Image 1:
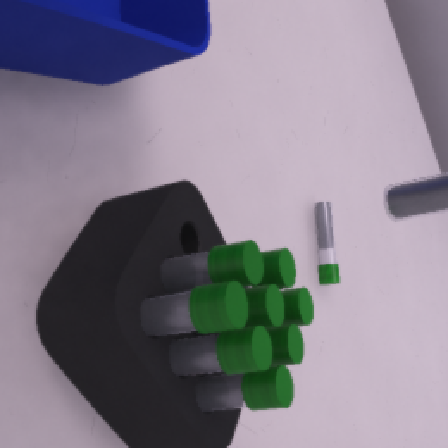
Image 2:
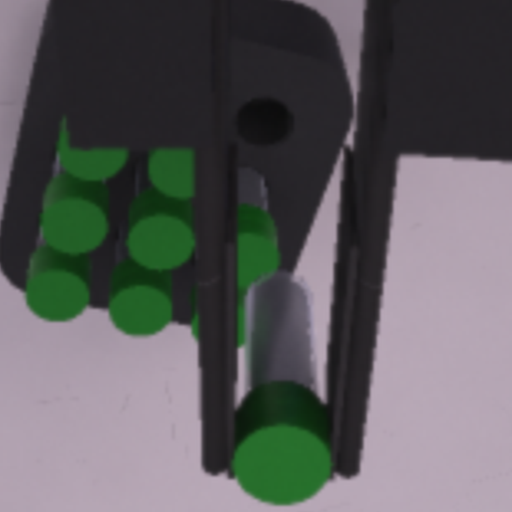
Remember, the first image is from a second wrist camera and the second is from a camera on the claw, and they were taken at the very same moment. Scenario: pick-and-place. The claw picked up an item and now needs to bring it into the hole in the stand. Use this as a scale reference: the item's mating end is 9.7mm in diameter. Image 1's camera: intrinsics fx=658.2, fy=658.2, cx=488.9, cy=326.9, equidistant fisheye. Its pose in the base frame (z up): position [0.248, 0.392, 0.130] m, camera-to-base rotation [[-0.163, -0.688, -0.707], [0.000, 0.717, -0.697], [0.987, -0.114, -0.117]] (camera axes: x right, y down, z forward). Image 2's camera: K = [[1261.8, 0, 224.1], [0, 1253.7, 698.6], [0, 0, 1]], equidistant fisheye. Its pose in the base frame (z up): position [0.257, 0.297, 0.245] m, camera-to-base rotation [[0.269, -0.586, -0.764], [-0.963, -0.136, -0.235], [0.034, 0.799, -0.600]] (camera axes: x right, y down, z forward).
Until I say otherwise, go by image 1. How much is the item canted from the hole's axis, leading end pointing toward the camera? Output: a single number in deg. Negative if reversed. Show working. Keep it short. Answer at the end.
If it were straight, the item would be seen about 76° from end-on
It's seen about 68° from end-on
Its back end leans 76 - 68 = 8° toward the camera, so its leading end points away from the camera
So: -8
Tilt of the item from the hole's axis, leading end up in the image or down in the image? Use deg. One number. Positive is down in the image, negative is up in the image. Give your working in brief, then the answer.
Leading end at [390, 203]
10 mm back along its center line: [426, 196]
If it were straight, that would be at [428, 198]
The difference has a component of 1.8 px up in the image
At about 3.95 px/mm, that's 1.8 / 3.95 = 0.5 mm
Its back end leans asin(0.5 / 10) = 3° that way, so its leading end points down in the image
So: 3
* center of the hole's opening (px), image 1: [191, 240]
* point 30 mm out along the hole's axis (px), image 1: [283, 222]
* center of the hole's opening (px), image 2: [263, 123]
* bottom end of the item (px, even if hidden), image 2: [279, 296]
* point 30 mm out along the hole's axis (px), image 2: [273, 202]
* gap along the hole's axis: 60.8 mm
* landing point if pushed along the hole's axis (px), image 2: [257, 116]
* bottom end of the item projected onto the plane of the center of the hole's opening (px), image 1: [187, 240]
